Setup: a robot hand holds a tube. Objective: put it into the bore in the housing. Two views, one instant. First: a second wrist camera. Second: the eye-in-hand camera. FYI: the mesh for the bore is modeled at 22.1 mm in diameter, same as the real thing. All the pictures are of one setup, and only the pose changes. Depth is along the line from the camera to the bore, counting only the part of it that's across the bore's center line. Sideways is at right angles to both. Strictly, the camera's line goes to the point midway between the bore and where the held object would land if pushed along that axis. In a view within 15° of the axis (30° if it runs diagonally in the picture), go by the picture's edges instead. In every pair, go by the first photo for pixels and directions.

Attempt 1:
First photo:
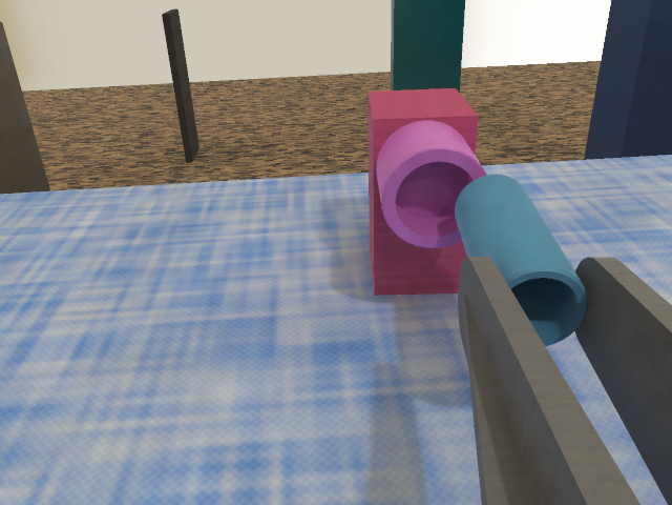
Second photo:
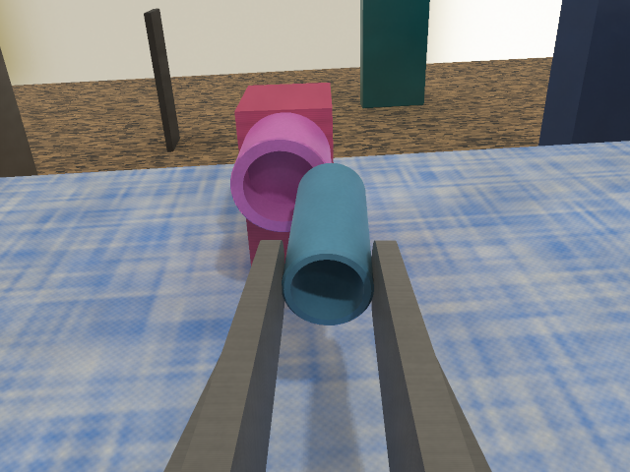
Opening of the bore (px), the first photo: [436, 200]
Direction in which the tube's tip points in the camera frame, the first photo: [0.05, -0.49, 0.87]

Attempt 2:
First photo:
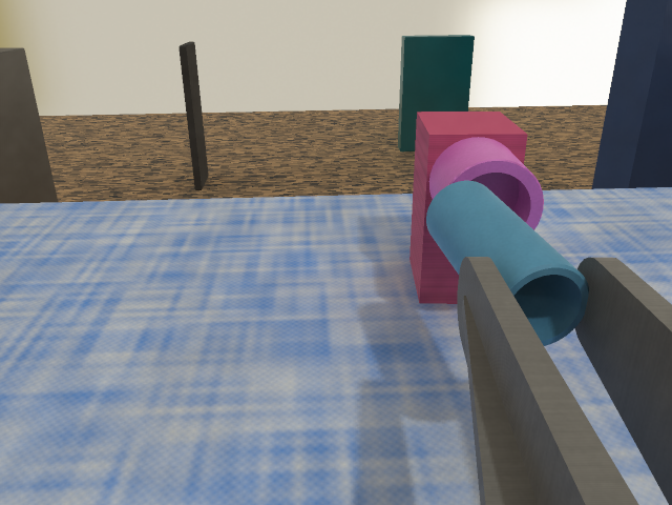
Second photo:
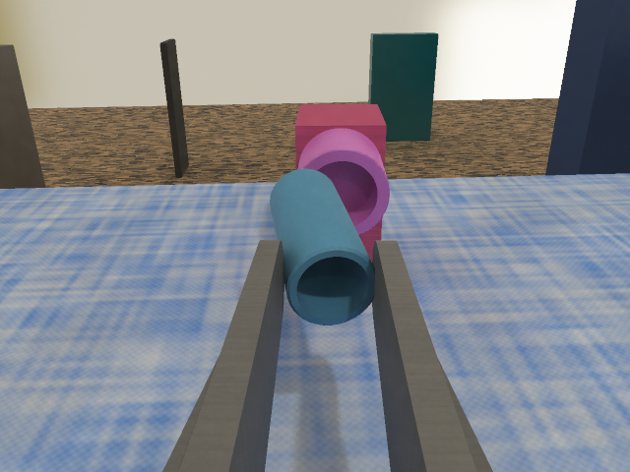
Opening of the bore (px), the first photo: [492, 209]
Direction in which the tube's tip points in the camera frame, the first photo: [-0.14, -0.44, 0.89]
